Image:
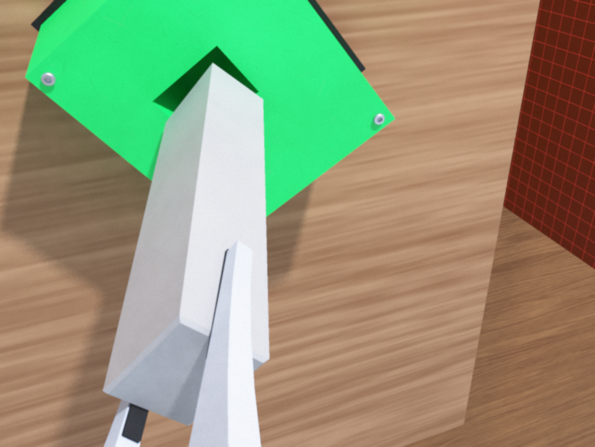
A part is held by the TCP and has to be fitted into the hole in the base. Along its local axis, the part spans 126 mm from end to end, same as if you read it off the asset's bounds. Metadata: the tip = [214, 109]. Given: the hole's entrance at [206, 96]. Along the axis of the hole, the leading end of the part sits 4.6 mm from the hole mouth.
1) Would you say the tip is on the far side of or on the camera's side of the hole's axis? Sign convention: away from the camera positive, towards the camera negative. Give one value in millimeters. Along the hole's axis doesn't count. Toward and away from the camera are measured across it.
3.8
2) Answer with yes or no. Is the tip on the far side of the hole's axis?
yes
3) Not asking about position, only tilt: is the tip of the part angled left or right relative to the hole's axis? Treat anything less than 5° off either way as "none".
right
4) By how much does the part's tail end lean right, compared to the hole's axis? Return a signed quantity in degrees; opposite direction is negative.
-10
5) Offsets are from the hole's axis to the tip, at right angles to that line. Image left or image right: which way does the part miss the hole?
Image right
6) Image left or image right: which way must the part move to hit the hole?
Image left
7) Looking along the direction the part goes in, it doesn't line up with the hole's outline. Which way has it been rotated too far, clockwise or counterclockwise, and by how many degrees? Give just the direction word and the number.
counterclockwise 13
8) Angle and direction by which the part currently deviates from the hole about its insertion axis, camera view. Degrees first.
13° counterclockwise
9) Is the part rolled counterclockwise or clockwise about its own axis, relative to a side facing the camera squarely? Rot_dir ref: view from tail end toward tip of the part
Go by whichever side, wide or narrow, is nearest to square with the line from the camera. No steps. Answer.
clockwise
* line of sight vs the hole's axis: 26°
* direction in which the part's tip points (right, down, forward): [-0.06, -0.62, 0.78]
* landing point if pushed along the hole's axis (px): [212, 104]
